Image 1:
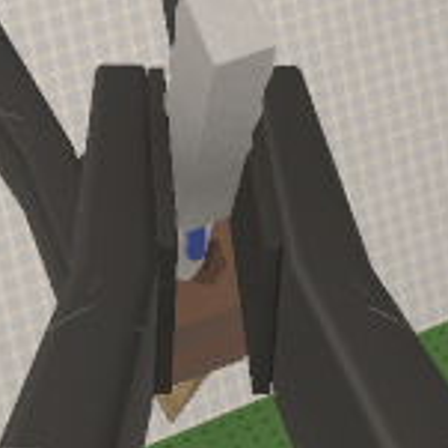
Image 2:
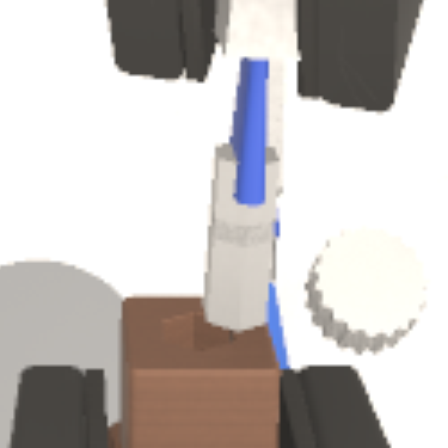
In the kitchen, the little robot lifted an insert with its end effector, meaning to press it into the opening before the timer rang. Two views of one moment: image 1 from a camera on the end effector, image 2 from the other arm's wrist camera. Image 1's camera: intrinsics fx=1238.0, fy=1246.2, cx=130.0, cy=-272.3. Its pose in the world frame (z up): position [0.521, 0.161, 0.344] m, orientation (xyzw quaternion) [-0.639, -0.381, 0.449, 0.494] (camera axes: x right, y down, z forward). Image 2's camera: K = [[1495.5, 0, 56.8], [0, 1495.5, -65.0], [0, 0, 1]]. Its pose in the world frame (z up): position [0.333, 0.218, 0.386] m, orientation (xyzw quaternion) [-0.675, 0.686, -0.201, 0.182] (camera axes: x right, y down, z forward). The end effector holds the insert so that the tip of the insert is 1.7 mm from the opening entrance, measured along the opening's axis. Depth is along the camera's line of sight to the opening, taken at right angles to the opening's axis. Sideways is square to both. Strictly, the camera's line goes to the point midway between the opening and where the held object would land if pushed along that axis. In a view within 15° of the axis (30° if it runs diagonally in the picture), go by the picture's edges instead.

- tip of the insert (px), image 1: (180, 259)
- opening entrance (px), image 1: (202, 259)
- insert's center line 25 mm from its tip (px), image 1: (194, 189)
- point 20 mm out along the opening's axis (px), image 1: (222, 204)
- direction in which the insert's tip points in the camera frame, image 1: [-0.03, 0.65, 0.76]
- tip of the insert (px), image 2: (233, 315)
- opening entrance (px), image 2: (197, 330)
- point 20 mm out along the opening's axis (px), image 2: (202, 116)
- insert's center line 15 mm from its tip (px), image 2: (247, 155)
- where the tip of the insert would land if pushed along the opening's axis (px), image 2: (233, 333)
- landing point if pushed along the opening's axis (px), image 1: (179, 263)

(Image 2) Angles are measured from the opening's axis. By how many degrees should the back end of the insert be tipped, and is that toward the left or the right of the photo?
3°, toward the left.

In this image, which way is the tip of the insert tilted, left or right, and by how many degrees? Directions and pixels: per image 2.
Left, 3 degrees

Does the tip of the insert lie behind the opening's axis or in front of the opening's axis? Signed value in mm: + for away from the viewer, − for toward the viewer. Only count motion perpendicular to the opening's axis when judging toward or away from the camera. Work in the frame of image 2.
0

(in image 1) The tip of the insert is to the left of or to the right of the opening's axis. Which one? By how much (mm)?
3 mm left

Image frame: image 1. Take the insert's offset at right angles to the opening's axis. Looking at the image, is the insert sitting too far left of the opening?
Yes
